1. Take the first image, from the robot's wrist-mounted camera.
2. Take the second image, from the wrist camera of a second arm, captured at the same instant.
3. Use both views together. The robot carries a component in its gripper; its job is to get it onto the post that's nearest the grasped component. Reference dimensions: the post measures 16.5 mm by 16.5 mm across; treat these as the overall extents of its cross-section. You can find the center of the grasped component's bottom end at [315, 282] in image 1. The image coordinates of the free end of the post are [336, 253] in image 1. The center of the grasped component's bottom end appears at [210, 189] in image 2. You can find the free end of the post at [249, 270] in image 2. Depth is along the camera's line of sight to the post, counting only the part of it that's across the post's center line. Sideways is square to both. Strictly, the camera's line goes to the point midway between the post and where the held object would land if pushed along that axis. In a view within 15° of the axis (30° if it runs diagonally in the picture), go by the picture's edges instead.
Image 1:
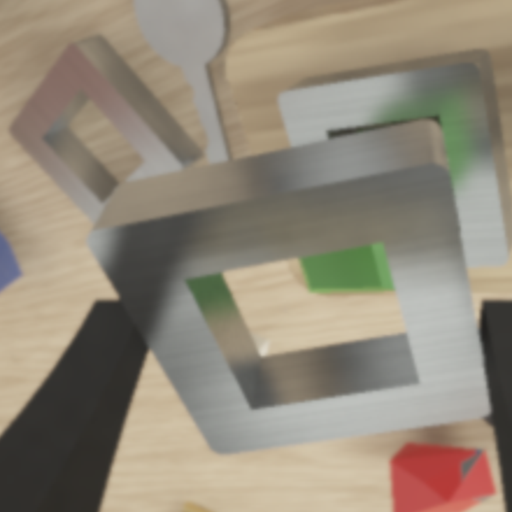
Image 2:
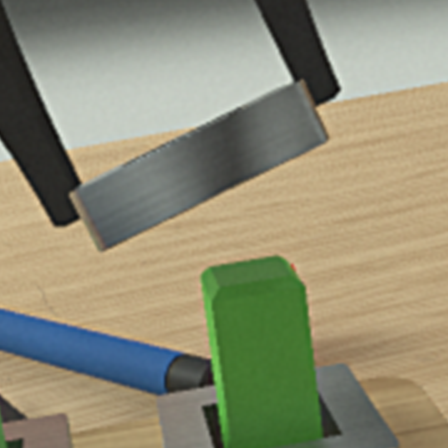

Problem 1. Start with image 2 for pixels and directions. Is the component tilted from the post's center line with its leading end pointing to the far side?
No

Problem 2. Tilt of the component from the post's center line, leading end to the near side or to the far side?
Near side

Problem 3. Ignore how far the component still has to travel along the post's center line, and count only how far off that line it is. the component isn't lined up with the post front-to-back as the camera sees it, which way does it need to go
back, away from the camera

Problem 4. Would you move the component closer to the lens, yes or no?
No

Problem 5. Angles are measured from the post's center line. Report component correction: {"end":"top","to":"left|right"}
{"end":"top","to":"right"}

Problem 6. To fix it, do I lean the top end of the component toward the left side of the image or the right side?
Right side

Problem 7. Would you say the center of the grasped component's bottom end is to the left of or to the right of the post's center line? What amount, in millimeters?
Left, 4.8 mm

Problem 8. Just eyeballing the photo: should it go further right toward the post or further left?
It should go further right.

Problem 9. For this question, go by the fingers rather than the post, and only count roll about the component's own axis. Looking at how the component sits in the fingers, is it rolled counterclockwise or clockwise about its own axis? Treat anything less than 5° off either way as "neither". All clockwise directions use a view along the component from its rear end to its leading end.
Counterclockwise

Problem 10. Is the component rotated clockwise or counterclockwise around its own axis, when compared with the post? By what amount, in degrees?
Clockwise, 2°
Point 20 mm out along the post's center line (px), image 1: [279, 325]
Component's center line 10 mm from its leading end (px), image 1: [310, 334]
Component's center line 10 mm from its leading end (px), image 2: [184, 135]
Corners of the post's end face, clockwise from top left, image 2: [209, 266], [278, 254], [292, 274], [218, 287]
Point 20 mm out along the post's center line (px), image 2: [235, 160]
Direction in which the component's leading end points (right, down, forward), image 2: [0.43, 0.89, 0.13]
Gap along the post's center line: 16.7 mm
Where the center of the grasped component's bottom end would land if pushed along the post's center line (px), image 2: [223, 283]
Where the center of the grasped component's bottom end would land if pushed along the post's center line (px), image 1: [360, 225]
